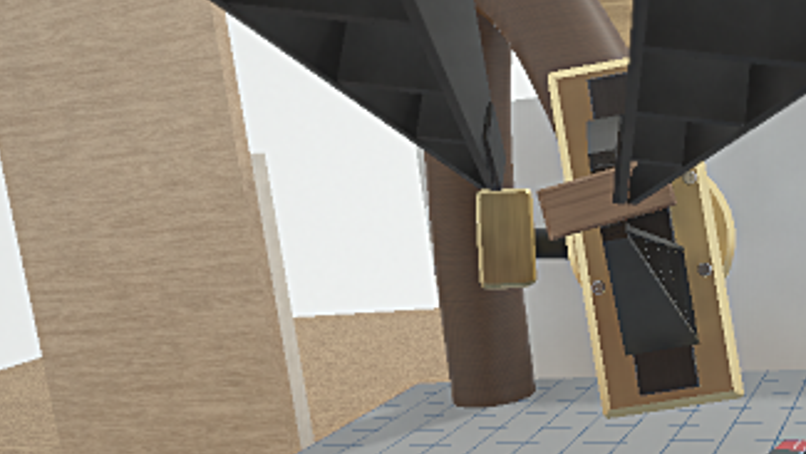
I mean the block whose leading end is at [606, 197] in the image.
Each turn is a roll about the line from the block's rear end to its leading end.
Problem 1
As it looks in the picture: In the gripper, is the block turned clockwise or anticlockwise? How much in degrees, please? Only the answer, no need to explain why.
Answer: 6° anticlockwise
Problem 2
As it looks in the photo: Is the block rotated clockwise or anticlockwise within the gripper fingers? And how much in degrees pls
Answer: 6° anticlockwise
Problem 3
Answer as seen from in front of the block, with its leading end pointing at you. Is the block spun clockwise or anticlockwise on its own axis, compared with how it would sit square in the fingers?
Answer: anticlockwise
